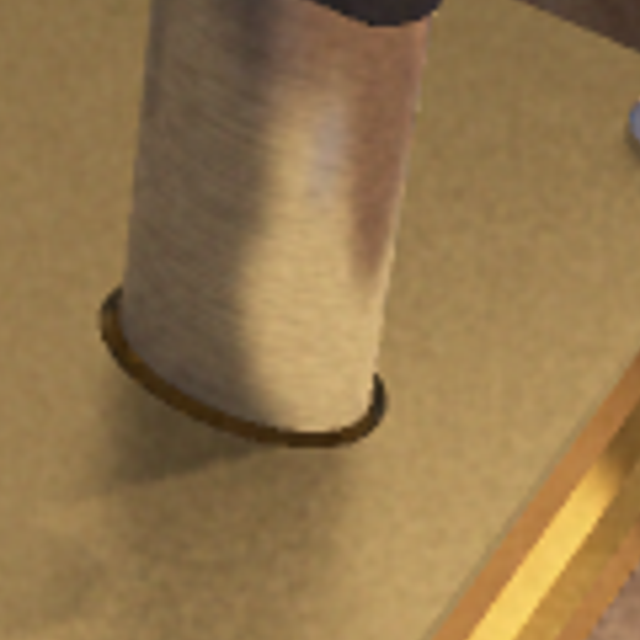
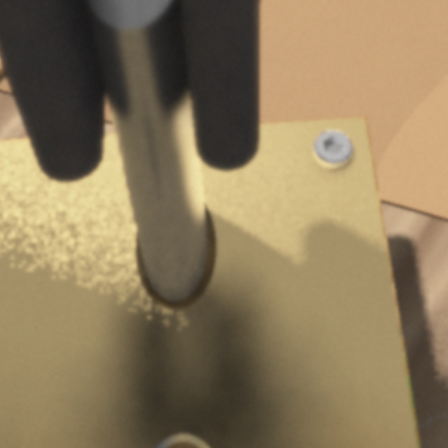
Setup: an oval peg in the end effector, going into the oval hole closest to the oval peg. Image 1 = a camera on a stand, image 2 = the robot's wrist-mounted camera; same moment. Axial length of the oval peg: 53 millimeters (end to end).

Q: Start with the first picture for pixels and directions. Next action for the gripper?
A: It's lined up and straight, so slide it straight in.
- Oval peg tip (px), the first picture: (243, 357)
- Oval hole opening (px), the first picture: (241, 360)
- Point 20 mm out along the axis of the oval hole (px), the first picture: (276, 89)
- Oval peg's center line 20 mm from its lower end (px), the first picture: (278, 86)
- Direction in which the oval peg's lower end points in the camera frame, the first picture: [-0.03, 0.61, 0.79]
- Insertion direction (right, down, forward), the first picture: [-0.03, 0.61, 0.79]
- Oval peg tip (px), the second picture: (175, 244)
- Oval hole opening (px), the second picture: (176, 245)
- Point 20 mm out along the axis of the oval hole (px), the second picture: (163, 165)
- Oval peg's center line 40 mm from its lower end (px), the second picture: (145, 55)
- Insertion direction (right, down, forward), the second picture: [-0.07, 0.60, 0.80]
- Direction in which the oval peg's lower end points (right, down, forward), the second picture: [-0.07, 0.60, 0.80]
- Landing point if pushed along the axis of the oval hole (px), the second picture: (175, 245)
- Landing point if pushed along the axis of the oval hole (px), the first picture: (243, 358)
